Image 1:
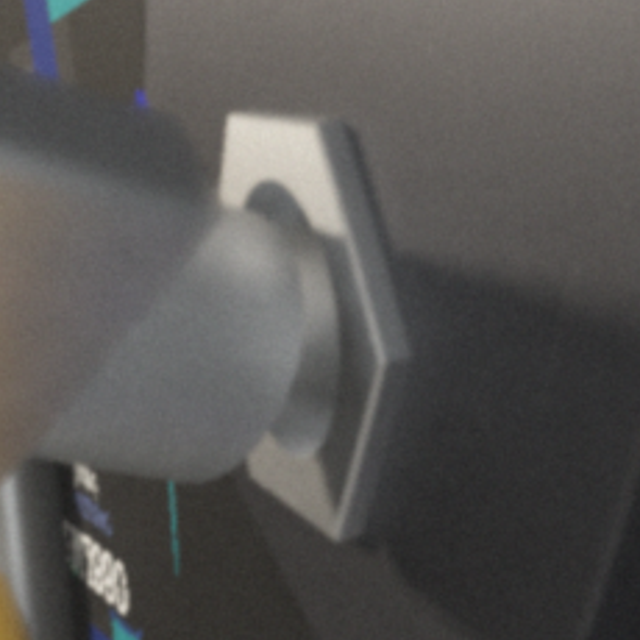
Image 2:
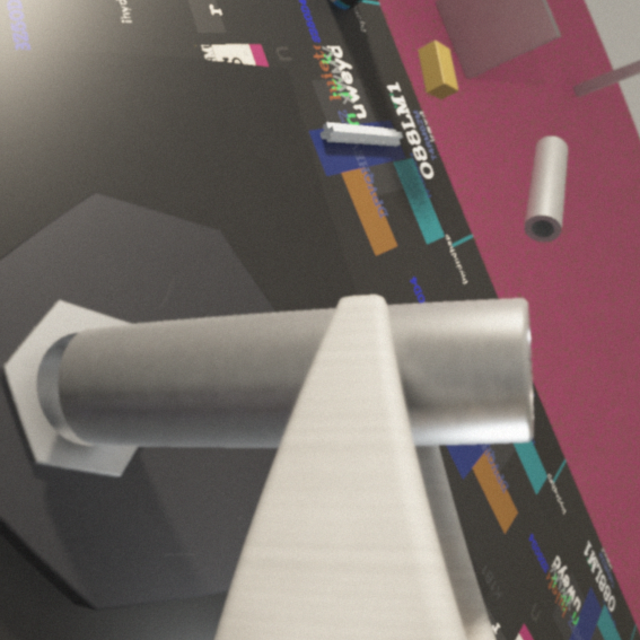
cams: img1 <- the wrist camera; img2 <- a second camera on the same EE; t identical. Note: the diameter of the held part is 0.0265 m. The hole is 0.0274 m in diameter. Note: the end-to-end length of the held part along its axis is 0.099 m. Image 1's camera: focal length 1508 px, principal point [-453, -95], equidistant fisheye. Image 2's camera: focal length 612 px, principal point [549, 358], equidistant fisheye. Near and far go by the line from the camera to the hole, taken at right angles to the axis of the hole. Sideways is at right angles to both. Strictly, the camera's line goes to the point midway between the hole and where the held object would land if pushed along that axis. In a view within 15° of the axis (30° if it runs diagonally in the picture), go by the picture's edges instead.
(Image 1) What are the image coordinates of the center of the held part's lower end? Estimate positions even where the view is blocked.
[209, 345]
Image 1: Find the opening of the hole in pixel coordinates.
[282, 318]
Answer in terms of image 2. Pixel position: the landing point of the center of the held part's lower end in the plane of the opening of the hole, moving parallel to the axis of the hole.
[84, 393]
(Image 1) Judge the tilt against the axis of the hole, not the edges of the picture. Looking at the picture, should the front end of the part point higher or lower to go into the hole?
higher
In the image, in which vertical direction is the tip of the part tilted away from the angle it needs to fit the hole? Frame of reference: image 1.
Down
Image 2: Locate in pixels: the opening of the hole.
[86, 387]
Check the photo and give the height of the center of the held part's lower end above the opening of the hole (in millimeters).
8.1
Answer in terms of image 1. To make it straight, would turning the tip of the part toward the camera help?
Yes
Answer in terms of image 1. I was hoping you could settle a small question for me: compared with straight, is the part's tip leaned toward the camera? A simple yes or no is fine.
No
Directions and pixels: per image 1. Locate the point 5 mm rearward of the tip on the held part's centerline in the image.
[169, 336]
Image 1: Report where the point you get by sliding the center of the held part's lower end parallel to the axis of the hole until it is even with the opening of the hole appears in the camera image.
[286, 330]
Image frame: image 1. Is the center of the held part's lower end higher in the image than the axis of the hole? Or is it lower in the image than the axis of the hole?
lower
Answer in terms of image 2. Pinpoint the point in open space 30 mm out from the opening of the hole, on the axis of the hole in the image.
[135, 359]
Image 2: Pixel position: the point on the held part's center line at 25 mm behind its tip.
[179, 383]
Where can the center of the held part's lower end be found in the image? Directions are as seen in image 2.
[95, 386]
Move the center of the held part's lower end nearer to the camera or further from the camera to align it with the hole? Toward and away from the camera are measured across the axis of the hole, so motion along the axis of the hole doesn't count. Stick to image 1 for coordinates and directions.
further
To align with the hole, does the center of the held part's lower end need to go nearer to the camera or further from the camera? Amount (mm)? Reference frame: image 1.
0.7 mm further
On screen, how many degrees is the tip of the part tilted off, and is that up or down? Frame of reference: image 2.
19.6°, up
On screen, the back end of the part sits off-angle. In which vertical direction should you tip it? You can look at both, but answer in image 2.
Up
